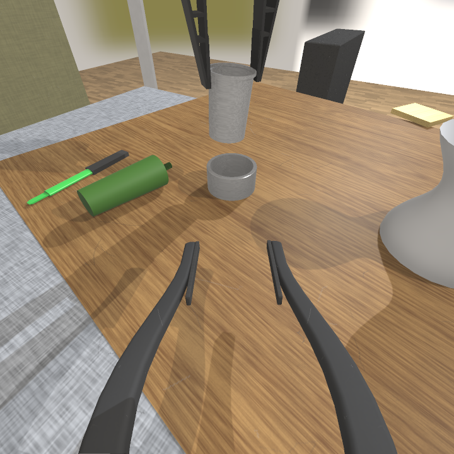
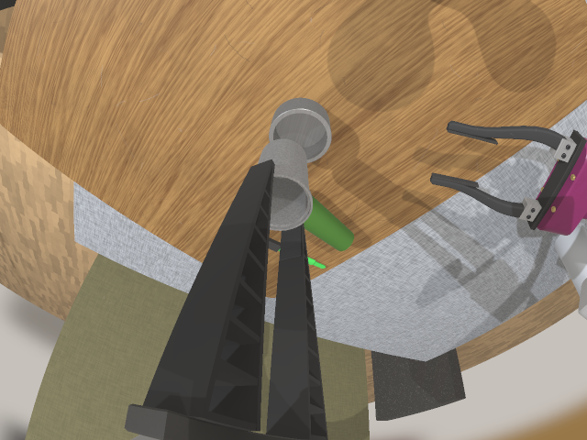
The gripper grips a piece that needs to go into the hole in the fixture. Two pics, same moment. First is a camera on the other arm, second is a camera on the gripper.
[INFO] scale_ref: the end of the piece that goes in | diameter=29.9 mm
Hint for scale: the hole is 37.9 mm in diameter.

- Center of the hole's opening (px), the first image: (231, 165)
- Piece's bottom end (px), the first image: (226, 134)
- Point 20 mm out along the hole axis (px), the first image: (232, 143)
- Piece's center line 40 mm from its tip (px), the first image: (230, 82)
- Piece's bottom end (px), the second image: (283, 159)
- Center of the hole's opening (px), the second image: (300, 137)
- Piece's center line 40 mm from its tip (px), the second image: (279, 195)
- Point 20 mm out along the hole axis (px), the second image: (299, 152)
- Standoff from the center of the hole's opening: 23 mm
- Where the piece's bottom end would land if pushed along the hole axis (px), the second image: (285, 143)
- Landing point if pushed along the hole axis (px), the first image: (226, 159)

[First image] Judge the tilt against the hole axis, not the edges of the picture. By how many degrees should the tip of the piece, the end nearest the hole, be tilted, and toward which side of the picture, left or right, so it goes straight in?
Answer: 3.9° to the right

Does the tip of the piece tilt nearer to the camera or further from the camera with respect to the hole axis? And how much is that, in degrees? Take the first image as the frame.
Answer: Further, 0.6 degrees

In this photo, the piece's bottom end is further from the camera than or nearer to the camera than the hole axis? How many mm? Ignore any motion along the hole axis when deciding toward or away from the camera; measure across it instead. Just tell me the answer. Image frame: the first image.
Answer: Further, 10 mm

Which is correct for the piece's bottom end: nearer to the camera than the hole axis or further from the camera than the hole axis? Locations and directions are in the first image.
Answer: Further
